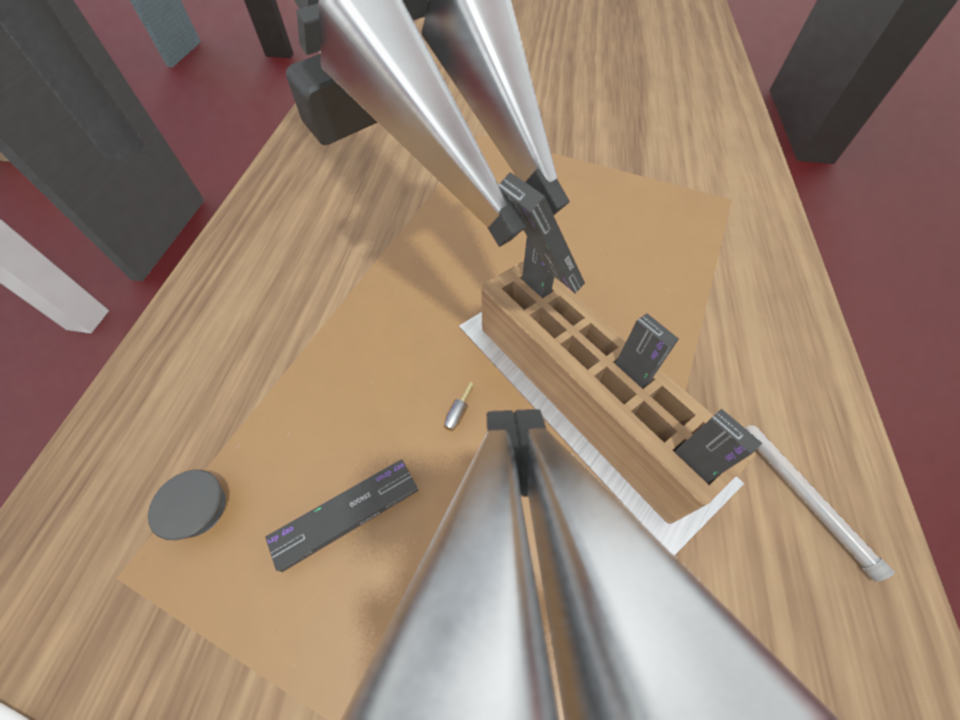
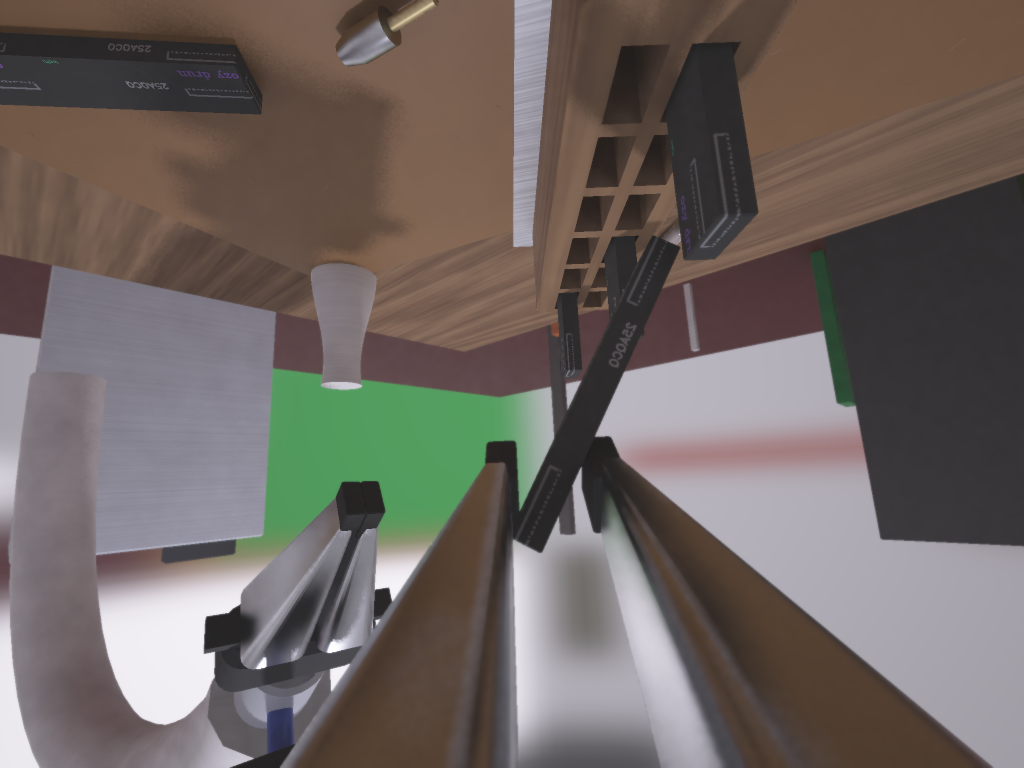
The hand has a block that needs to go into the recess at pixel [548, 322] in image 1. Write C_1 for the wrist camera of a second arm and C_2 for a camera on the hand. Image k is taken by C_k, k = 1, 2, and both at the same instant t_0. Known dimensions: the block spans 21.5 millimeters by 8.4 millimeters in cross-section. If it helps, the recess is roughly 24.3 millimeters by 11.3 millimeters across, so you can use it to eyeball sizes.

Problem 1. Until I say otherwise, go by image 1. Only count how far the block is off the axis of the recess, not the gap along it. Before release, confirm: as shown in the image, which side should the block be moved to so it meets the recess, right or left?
Left
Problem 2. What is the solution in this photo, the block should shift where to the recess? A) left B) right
A
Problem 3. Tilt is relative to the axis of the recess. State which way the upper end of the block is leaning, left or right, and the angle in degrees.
Left, 17.8 degrees
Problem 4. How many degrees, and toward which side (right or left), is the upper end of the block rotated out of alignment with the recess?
17.8° to the left
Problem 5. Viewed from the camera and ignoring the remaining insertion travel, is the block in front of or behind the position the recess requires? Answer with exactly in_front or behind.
behind
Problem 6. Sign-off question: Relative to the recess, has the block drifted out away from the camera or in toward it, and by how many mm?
Out away from the camera, 9.4 mm
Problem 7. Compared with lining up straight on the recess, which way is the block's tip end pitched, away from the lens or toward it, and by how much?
Away from the lens, 22.9°
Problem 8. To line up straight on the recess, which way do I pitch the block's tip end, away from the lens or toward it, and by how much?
Toward the lens, 22.9°
